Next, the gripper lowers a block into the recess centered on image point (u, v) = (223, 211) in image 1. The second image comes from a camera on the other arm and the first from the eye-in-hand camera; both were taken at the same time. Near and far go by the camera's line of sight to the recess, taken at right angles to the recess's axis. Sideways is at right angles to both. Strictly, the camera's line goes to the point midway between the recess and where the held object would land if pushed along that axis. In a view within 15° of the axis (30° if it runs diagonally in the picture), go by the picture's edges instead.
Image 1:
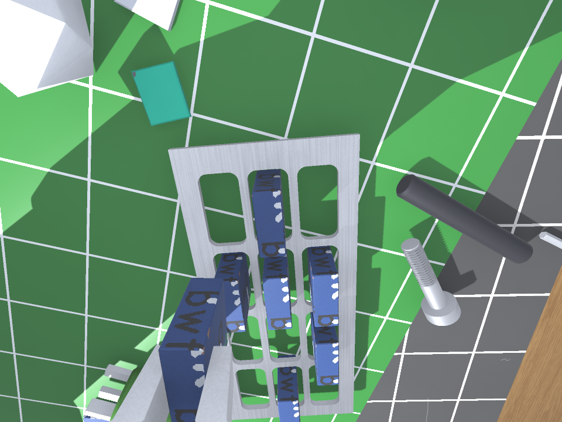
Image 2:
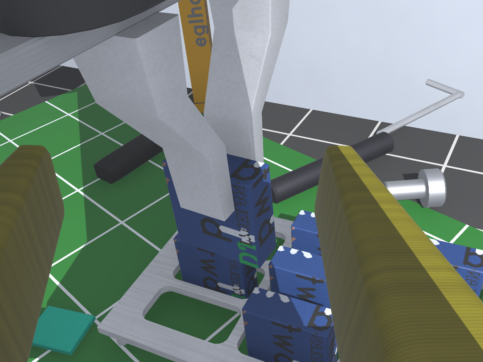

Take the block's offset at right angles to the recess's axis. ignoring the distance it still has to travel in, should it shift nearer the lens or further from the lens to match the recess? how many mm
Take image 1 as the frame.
nearer the lens, 20.0 mm
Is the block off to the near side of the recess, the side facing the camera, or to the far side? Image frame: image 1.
far
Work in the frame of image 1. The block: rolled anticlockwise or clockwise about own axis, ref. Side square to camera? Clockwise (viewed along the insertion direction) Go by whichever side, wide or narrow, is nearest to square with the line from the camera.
anticlockwise
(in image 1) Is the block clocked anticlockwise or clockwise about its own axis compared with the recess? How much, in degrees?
clockwise, 6°
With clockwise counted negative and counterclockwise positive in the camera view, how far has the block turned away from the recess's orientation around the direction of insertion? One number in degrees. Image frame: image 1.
-6°
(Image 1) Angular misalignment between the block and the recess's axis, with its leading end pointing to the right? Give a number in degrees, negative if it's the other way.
0
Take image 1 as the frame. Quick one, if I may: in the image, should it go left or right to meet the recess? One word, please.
left
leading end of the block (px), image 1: [210, 311]
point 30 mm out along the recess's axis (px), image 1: [210, 241]
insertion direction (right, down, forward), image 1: [-0.01, -0.40, 0.92]
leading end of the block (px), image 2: [227, 243]
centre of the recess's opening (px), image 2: [191, 313]
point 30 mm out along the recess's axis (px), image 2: [179, 258]
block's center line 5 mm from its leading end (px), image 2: [225, 232]
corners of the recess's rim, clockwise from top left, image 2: [163, 283], [245, 309], [222, 346], [138, 316]
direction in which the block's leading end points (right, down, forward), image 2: [0.10, 0.81, 0.58]
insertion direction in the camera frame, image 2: [0.09, 0.81, 0.58]
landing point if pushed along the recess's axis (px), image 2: [240, 331]
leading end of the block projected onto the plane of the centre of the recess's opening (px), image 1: [228, 250]
